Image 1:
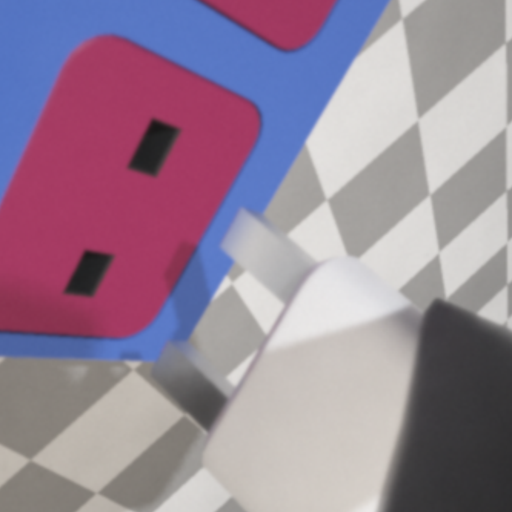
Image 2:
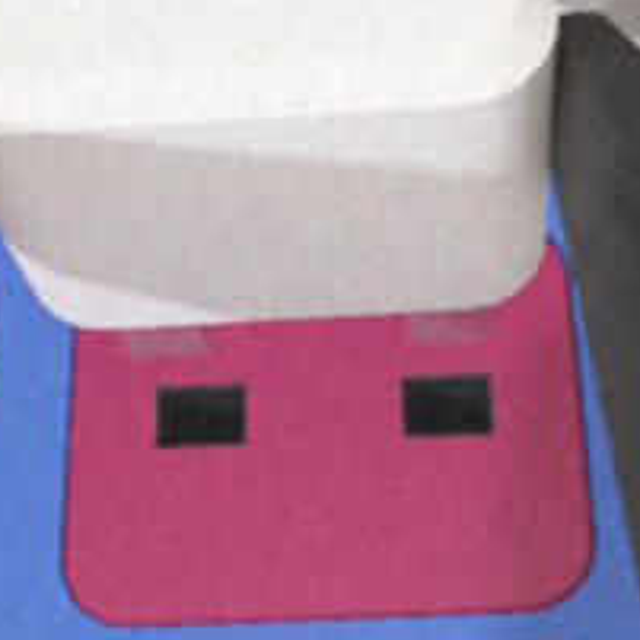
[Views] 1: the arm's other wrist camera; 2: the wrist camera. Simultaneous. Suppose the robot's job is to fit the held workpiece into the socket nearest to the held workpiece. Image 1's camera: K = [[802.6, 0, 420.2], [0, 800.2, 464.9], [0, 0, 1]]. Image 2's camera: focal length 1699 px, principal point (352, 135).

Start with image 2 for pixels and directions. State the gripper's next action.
It's lined up and straight, so guide it straight in.
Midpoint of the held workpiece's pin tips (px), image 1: (201, 293)
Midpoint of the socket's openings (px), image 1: (120, 213)
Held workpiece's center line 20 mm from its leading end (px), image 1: (294, 380)
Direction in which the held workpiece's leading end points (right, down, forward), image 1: [-0.71, -0.65, 0.28]
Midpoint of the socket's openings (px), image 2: (324, 410)
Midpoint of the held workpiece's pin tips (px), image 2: (310, 327)
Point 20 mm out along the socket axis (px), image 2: (308, 325)
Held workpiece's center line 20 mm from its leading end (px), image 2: (281, 217)
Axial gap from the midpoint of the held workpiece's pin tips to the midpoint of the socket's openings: 19.4 mm
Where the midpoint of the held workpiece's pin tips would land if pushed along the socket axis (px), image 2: (324, 408)
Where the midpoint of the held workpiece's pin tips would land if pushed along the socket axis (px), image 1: (121, 214)
